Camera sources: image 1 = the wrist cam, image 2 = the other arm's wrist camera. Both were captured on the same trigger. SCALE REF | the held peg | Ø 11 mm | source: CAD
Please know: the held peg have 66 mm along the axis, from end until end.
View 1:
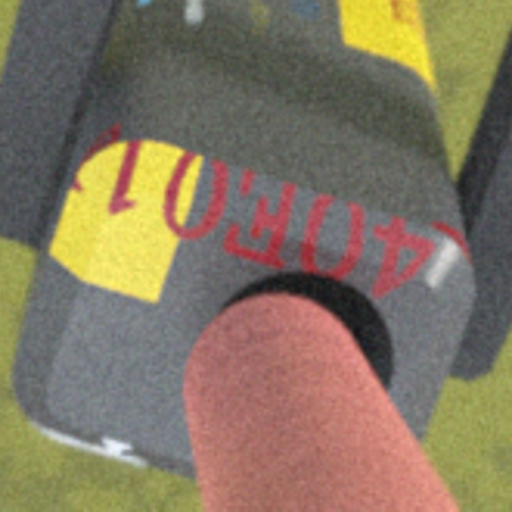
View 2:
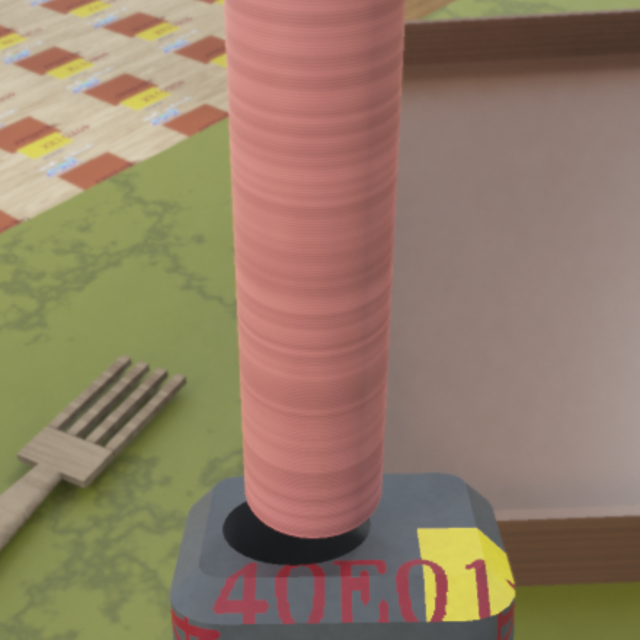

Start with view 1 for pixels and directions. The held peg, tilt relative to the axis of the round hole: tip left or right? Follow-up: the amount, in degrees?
left, 4°
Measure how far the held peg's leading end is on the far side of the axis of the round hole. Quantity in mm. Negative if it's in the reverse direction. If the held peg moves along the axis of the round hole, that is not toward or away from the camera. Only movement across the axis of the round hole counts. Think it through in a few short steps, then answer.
View 1: tip at (274, 387), round hole at (298, 360)
View 2: tip at (313, 485), round hole at (296, 525)
Let g be the gap along the axis, d the offset away from view 1's camera, and s the offset to the right in view 1
s ≈ -1.6 mm
In view 1 it looks 1.5 mm out along the axis: 0.45 g + 0.89 d + 0.01 s = 1.5
In view 2 it looks 3.0 mm out along the axis: 0.87 g + 0.47 d - 0.15 s = 3.0
Solving: g = 3.1 mm, d = 0.1 mm
Answer: 0.1
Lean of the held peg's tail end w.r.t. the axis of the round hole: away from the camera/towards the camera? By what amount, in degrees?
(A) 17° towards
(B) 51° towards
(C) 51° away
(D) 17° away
A
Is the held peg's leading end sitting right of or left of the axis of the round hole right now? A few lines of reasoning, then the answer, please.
Tip at (274, 387), round hole at (298, 360)
Gap along the axis ≈ 3.1 mm
Pushed straight in, it lands at (273, 363)
Its miss has a component of 25.1 px left
Scale that way ≈ 16.12 px/mm
Offset = 25.1 / 16.12 = 1.6 mm
Answer: left
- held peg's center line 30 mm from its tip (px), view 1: (319, 503)
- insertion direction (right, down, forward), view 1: [-0.03, -0.18, 0.98]
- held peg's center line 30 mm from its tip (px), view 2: (314, 156)
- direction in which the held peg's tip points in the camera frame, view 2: [0.00, 0.84, 0.55]
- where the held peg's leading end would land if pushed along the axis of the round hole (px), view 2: (314, 520)
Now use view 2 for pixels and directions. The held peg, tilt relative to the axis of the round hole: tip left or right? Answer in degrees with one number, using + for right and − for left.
-1
